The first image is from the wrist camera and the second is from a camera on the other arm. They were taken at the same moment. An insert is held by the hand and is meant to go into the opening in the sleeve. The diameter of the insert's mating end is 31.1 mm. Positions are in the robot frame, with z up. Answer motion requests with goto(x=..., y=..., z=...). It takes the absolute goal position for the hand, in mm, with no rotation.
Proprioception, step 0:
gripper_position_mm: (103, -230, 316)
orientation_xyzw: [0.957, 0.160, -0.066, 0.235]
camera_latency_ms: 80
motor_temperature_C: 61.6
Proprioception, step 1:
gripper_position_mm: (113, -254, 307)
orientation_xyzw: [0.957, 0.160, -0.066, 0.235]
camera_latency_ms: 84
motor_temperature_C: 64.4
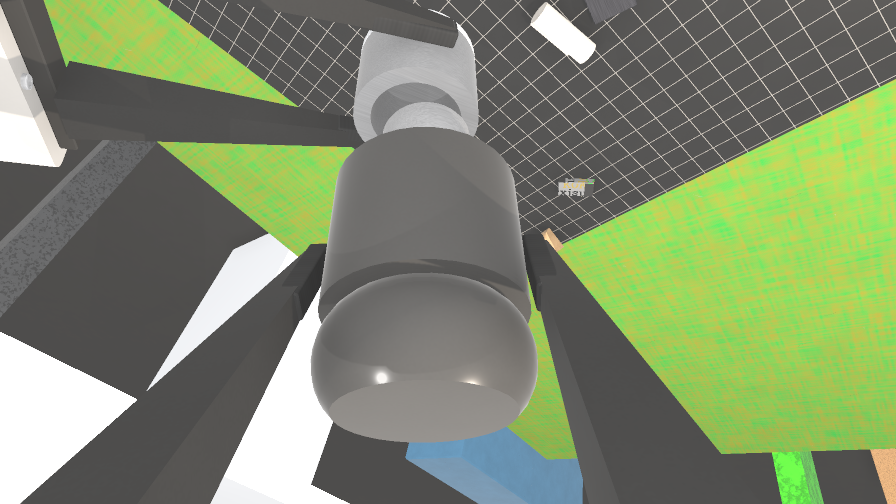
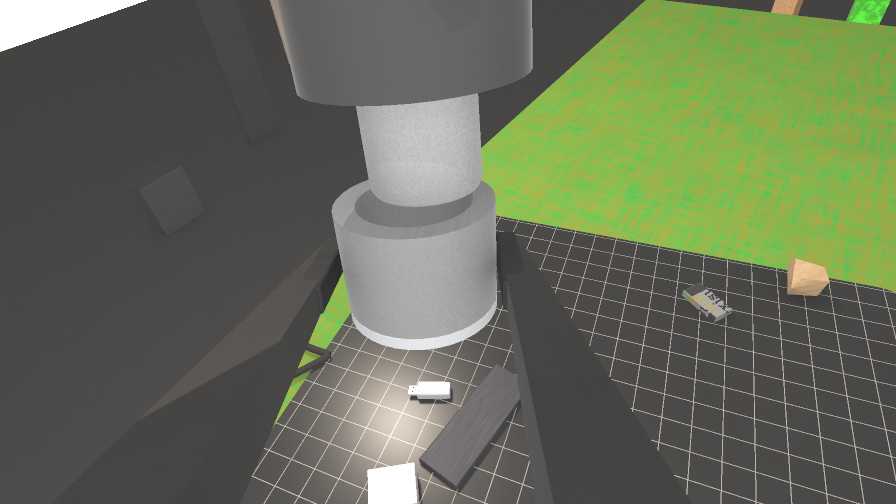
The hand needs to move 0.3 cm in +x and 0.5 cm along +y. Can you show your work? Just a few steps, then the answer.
Now at (113, -254, 307)
Move by (3, 5, 0)
x: 113 + 3 = 116
y: -254 + 5 = -249
z: 307 + 0 = 307
So: goto(x=116, y=-249, z=307)

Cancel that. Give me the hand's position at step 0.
(103, -230, 316)
